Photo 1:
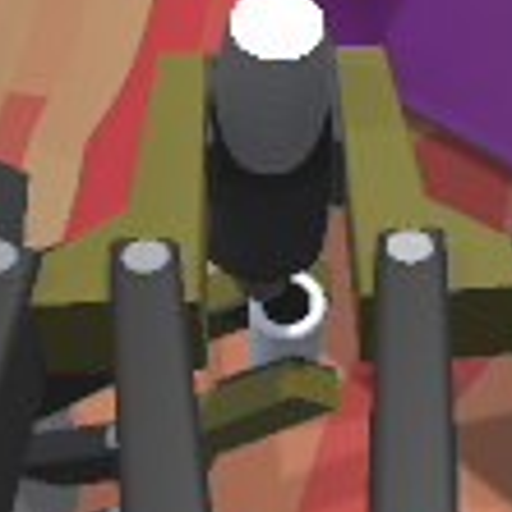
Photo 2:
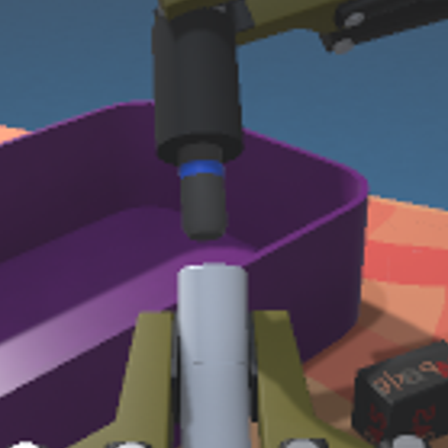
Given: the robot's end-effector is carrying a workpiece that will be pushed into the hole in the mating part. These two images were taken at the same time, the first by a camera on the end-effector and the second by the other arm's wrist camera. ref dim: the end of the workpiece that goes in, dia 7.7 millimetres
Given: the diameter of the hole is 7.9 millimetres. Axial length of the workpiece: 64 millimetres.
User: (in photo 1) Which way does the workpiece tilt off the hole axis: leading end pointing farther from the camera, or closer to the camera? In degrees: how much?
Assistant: Closer, 3°
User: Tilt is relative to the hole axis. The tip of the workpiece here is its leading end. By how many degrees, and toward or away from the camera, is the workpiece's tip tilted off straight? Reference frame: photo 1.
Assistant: 3 degrees, toward the camera.
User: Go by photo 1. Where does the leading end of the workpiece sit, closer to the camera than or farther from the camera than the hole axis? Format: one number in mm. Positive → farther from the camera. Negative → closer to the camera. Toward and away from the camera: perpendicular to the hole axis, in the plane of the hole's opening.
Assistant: 1
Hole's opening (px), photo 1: (286, 302)
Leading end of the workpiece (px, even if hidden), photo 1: (259, 283)
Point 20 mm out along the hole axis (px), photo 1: (288, 248)
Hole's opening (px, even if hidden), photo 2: (212, 270)
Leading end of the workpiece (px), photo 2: (205, 236)
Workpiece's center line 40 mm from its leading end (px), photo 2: (193, 32)
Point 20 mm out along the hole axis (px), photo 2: (210, 162)
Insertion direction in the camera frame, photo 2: [0.03, 0.97, -0.23]
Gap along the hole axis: 5 mm
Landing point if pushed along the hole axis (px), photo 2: (206, 266)
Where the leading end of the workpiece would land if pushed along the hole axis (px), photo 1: (259, 297)
